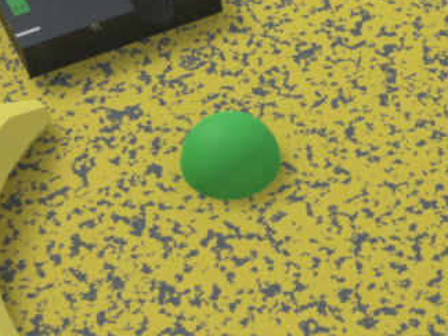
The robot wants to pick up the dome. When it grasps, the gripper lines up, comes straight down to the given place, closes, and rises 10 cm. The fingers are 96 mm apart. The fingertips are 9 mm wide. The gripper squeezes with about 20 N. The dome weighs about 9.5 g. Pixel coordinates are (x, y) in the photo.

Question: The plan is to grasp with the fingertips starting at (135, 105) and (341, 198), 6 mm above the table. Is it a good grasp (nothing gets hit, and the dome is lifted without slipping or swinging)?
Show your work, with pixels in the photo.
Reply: Way in: clear.
The fingers overlap it by 14 mm from their tips.
Width at the pads: 37 mm
Once gripped, the pads press on it about 20° from head-on.
Weight: about 9.5 g
Center of mass: (229, 148), 2 mm horizontally from the middle of where it's gripped
The pads can hold that.
Answer: Yes
